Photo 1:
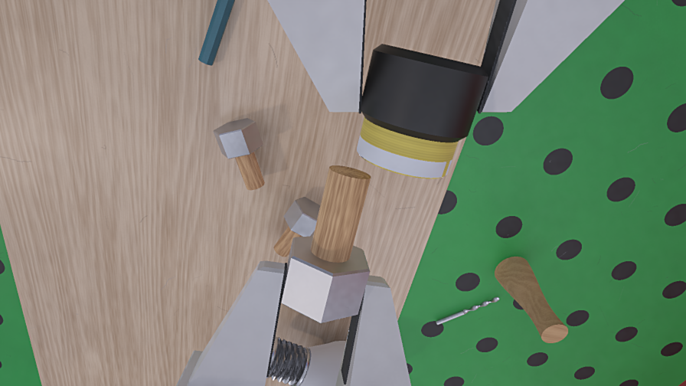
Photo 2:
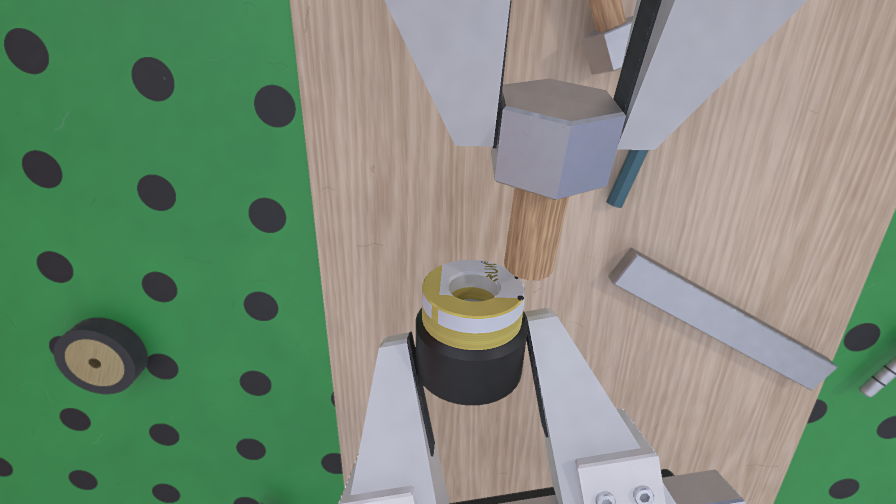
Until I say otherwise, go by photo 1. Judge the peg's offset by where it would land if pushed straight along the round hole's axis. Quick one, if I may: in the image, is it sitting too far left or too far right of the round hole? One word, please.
left
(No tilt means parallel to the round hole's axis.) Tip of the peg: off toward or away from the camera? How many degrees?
Away, 6°
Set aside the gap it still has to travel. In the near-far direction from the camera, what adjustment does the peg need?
Move it farther from the camera.
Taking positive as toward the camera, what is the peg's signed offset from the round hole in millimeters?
+2.0 mm
